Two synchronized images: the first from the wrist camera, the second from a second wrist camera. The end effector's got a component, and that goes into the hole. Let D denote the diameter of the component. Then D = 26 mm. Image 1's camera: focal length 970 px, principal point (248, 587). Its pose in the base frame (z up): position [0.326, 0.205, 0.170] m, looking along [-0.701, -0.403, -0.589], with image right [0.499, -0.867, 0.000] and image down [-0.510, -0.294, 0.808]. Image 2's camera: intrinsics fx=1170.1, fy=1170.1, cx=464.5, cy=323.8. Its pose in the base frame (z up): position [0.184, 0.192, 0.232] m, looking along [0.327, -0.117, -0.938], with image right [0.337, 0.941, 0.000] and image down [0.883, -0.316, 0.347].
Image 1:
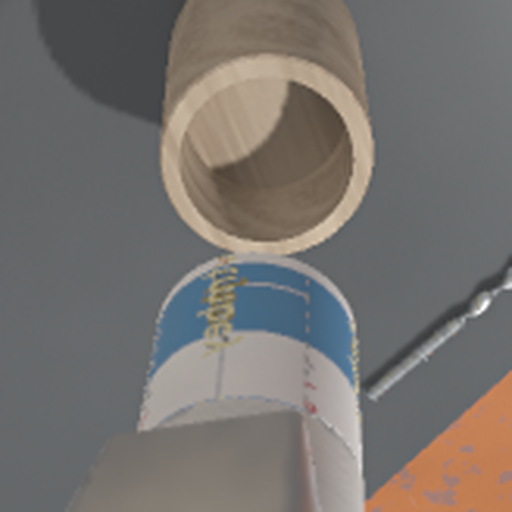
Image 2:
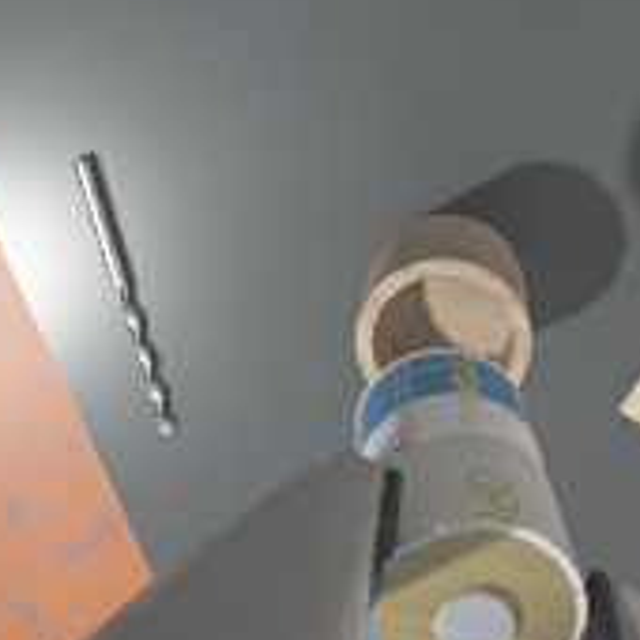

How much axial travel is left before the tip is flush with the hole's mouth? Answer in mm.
39.4 mm
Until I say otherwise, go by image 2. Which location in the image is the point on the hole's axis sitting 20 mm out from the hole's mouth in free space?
(441, 386)
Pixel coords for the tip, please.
(441, 425)
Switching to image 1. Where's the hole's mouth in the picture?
(266, 165)
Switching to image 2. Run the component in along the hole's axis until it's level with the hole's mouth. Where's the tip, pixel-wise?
(445, 333)
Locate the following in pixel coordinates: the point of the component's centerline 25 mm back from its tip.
(455, 508)
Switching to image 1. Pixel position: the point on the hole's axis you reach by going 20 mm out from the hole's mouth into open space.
(267, 244)
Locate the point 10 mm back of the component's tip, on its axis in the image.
(253, 390)
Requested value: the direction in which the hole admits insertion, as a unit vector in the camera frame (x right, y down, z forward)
[0.00, -0.81, 0.59]
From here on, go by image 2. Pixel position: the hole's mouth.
(443, 343)
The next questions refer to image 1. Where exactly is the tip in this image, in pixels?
(256, 342)
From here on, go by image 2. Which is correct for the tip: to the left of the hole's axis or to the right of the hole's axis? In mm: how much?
0.1 mm right
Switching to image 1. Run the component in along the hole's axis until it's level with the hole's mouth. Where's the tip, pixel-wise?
(255, 172)
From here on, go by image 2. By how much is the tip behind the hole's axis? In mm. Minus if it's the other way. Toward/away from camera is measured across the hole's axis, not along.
-2.0
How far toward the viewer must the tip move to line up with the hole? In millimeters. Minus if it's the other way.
-2.0
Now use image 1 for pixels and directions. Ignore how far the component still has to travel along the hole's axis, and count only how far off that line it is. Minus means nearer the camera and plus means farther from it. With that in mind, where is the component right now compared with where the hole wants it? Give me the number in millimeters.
+1.1 mm
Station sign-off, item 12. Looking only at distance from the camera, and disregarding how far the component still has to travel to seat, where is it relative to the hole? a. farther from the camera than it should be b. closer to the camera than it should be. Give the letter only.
a
